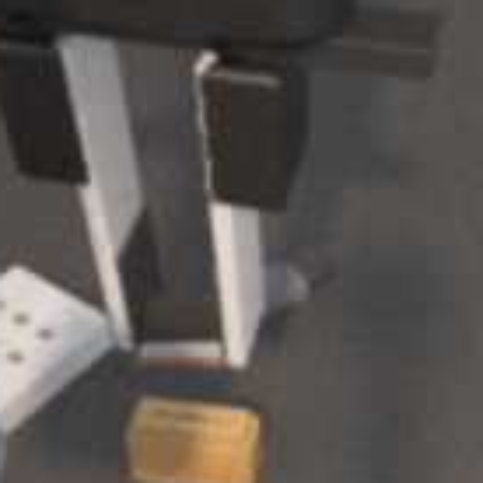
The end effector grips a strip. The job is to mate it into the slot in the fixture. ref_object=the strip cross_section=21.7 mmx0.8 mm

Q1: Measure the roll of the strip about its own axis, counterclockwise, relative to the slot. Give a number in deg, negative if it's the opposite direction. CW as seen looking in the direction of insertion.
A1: 18
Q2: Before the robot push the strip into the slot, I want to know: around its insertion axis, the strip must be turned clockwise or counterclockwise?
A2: Clockwise
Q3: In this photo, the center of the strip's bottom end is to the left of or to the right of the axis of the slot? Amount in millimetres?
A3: Left, 0.8 mm
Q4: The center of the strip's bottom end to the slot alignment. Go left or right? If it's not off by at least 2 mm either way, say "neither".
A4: neither
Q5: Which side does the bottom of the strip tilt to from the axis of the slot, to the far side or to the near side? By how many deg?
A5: Far side, 12°
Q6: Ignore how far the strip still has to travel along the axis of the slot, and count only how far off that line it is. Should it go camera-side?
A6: No.
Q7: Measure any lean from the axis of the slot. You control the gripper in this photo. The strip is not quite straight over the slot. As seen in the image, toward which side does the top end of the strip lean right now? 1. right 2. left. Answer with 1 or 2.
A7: 1
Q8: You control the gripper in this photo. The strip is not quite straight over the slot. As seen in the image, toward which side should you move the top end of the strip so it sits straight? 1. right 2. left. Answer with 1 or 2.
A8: 2
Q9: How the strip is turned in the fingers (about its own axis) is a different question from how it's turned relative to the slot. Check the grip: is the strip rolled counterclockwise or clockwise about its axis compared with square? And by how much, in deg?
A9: Counterclockwise, 20°
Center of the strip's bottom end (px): (181, 363)
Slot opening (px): (191, 416)
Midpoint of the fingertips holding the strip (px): (192, 328)
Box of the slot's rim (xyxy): [150, 409, 232, 424]
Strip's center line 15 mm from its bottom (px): (189, 330)
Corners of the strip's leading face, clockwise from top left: (137, 361), (223, 362), (223, 364), (137, 364)
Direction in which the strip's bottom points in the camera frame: [-0.29, 0.56, 0.78]
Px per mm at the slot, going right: 3.7
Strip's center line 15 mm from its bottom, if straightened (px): (175, 322)
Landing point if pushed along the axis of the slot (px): (189, 423)
